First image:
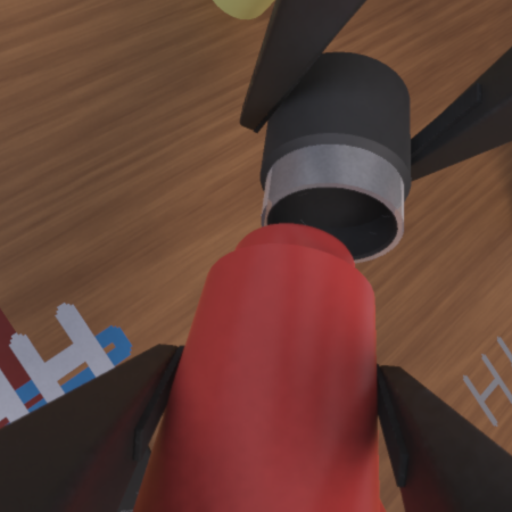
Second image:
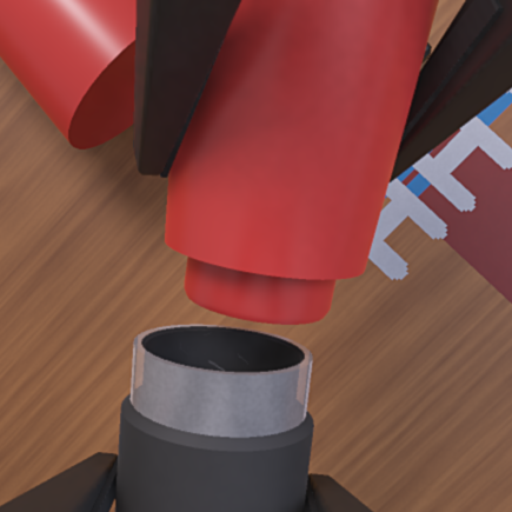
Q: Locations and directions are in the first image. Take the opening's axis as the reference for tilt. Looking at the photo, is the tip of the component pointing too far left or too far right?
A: It's pointing too far right.
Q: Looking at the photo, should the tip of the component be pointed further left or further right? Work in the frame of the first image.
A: It should be pointed further left.
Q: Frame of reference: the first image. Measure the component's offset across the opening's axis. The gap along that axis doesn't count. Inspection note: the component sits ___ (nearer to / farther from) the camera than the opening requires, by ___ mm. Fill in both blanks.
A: Farther from, 3 mm
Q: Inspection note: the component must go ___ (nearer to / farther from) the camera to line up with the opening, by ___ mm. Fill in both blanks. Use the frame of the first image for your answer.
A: Nearer to, 3 mm
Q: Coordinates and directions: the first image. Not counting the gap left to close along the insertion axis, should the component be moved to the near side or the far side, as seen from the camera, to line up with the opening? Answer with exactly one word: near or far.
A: near
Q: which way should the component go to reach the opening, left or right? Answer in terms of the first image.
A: right
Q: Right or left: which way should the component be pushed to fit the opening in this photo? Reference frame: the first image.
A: It should be pushed to the right.
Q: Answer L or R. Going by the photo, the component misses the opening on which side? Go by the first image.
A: L
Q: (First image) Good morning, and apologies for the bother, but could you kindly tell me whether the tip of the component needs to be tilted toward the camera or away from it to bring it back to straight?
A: Toward
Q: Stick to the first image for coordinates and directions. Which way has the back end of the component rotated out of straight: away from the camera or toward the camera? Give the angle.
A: Toward the camera, 4°
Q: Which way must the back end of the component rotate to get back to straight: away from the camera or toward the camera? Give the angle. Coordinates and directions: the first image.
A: Away from the camera, 4°
